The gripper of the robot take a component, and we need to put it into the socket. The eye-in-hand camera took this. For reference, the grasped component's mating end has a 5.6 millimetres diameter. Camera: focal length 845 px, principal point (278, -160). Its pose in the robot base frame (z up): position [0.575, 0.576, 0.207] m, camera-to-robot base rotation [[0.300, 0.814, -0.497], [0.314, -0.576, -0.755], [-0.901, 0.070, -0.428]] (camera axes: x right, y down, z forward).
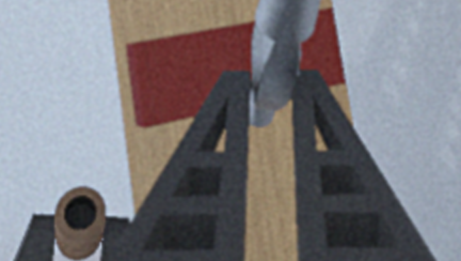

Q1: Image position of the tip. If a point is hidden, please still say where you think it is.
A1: (258, 114)
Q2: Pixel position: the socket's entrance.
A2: (80, 212)
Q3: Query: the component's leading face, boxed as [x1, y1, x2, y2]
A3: [243, 101, 273, 128]
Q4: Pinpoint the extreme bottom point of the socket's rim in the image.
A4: (78, 230)
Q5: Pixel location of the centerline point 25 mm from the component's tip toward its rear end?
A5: (282, 28)
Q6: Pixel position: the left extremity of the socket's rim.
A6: (63, 211)
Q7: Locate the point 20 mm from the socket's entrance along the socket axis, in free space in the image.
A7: (81, 187)
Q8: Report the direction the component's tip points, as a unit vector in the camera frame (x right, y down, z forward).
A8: [-0.17, 0.77, 0.62]
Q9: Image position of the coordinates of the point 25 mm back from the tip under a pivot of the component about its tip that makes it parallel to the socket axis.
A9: (286, 67)
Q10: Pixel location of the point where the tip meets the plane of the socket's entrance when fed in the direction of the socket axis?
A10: (243, 139)
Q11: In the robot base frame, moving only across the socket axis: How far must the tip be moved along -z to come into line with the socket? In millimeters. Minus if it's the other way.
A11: -32
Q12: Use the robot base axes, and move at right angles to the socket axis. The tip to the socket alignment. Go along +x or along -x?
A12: +x
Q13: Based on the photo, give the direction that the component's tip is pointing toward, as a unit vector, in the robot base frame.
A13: [0.27, -0.96, -0.05]
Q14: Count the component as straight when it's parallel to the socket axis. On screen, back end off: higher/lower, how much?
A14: Higher, 16°
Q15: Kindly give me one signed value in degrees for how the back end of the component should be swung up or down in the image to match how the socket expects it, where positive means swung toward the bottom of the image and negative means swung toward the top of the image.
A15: +16°
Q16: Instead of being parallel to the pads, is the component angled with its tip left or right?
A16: Left
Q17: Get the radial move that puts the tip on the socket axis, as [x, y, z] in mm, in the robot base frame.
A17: [4.9, -4.1, 32.4]
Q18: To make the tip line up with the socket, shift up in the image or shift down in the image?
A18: Down
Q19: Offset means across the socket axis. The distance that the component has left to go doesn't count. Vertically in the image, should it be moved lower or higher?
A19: Lower
